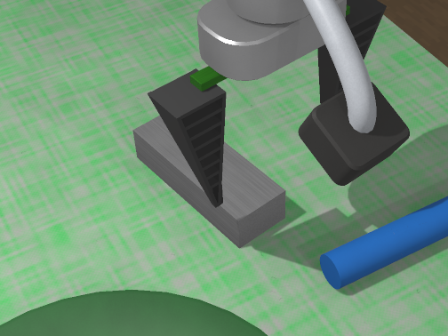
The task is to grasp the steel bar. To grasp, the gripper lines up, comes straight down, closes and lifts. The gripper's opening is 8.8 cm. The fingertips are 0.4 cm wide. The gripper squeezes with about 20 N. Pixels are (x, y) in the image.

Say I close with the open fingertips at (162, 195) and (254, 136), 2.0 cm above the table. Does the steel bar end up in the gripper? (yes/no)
yes
